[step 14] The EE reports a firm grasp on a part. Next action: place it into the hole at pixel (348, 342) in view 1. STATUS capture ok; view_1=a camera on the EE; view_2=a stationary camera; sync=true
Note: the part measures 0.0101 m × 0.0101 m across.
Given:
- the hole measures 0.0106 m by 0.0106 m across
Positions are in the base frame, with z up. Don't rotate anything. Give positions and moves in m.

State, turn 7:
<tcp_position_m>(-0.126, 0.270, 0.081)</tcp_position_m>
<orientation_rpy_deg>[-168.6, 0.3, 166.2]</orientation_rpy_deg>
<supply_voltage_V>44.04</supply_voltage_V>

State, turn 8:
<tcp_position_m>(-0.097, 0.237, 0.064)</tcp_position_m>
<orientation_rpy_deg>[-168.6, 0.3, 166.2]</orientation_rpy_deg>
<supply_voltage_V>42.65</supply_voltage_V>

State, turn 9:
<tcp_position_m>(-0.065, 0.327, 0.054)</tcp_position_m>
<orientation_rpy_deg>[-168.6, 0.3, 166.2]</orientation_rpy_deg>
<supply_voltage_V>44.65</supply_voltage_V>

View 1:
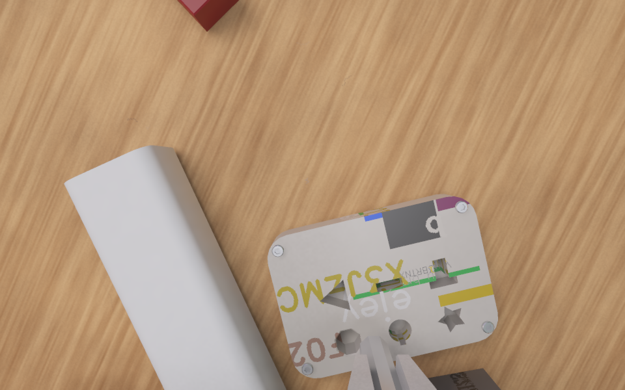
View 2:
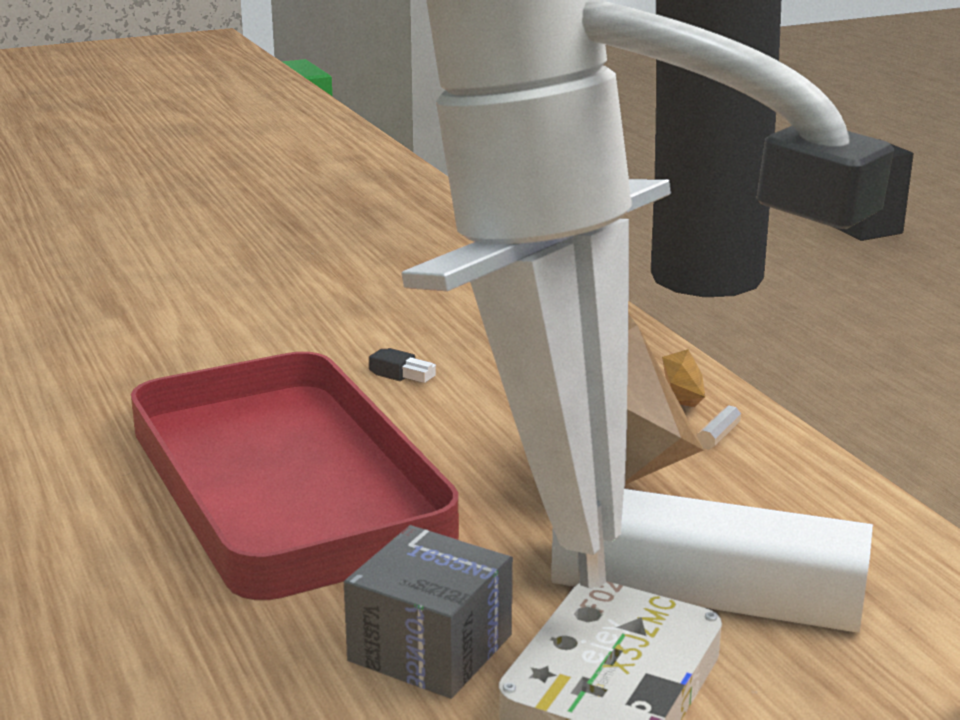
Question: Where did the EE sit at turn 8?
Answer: (-0.097, 0.237, 0.064)

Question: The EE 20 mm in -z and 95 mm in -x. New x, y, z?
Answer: (-0.160, 0.327, 0.034)
